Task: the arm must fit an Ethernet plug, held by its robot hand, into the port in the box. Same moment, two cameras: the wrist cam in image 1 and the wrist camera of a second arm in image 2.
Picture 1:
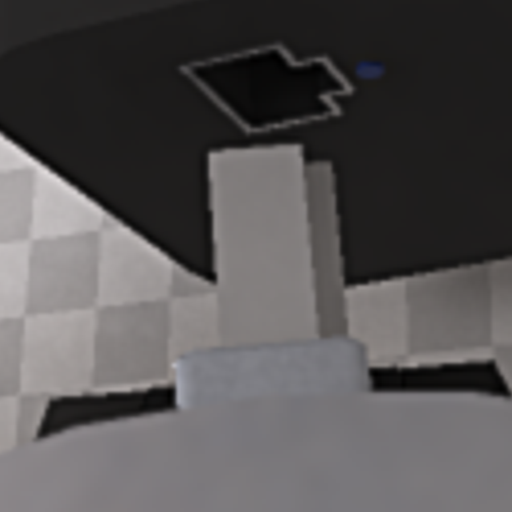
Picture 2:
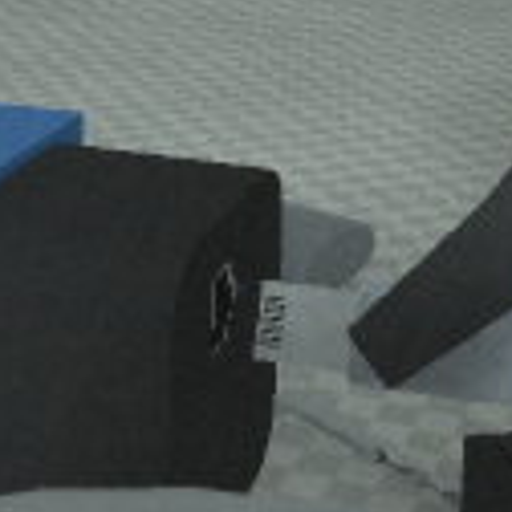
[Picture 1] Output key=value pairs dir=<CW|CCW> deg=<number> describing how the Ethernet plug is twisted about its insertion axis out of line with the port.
dir=CW deg=21
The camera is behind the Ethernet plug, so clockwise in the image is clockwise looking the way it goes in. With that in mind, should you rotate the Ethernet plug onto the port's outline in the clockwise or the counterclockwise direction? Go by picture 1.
Rotate it in the counterclockwise direction.
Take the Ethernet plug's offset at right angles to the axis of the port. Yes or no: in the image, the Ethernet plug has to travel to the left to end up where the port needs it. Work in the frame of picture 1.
No
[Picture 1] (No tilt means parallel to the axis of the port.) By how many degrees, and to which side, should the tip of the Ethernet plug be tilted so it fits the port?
2° to the right
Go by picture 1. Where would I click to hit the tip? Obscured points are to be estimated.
(257, 179)
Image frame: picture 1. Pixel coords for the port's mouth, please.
(263, 90)
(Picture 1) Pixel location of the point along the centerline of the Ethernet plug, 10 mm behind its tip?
(267, 308)
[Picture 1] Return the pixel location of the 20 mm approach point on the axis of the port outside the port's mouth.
(275, 347)
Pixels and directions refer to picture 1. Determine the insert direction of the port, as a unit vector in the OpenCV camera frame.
[-0.05, -0.90, 0.44]
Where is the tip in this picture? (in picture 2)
(262, 318)
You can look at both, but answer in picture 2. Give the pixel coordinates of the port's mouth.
(219, 309)
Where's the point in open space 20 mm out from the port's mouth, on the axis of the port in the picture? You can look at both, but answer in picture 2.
(346, 330)
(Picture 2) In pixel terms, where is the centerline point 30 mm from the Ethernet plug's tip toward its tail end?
(458, 344)
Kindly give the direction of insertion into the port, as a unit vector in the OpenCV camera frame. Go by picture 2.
[-0.91, -0.14, 0.38]
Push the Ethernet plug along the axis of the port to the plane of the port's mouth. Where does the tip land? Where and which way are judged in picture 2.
(218, 311)
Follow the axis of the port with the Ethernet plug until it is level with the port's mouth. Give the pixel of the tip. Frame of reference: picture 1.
(253, 92)
